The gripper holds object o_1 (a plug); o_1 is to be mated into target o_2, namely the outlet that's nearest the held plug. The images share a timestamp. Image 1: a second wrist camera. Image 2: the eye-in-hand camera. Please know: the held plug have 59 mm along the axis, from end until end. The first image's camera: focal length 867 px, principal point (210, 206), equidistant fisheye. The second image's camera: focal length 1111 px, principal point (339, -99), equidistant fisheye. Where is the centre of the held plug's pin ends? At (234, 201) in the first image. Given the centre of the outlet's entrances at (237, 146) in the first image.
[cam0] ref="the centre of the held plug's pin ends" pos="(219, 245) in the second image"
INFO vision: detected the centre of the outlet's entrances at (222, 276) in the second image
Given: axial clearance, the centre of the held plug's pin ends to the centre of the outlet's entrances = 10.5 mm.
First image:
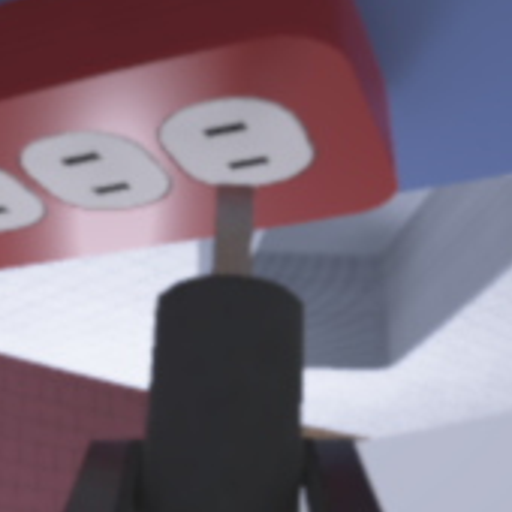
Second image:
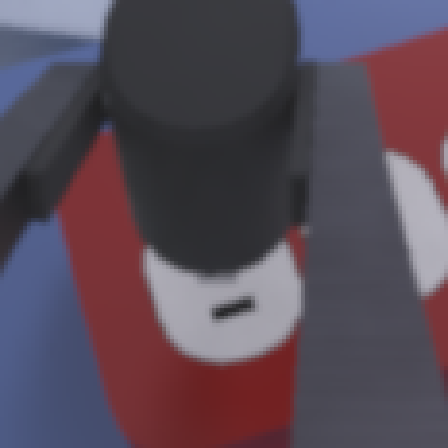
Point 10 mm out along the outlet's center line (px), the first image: (238, 196)
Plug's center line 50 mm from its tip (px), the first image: (220, 490)
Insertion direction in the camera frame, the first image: [-0.01, -0.90, 0.44]
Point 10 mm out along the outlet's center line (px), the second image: (216, 251)
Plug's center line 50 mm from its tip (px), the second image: (203, 77)
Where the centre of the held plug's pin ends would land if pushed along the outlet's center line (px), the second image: (225, 271)
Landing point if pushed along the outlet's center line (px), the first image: (233, 149)

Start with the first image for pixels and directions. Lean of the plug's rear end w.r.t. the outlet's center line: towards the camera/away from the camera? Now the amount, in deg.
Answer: Towards, 1 deg

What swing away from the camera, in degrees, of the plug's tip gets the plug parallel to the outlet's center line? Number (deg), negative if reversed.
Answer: -1

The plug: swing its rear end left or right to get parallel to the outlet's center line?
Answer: Right

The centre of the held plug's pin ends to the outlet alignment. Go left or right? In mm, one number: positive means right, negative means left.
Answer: 1

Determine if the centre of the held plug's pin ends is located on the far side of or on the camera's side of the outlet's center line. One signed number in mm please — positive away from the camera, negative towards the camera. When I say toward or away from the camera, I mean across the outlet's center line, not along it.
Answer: 1

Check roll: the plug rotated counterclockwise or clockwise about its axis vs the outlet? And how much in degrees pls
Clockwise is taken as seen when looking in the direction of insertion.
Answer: Clockwise, 20 deg

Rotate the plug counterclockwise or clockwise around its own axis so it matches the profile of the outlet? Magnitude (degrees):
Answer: Counterclockwise, 20 deg

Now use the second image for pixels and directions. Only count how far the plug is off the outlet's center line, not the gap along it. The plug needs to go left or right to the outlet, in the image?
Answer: Left

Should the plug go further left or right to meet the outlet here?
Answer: left

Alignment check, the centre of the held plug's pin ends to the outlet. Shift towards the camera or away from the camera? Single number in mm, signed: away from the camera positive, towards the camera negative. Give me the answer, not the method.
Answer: -1

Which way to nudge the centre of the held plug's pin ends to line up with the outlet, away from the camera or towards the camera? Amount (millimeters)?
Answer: Towards, 1 mm
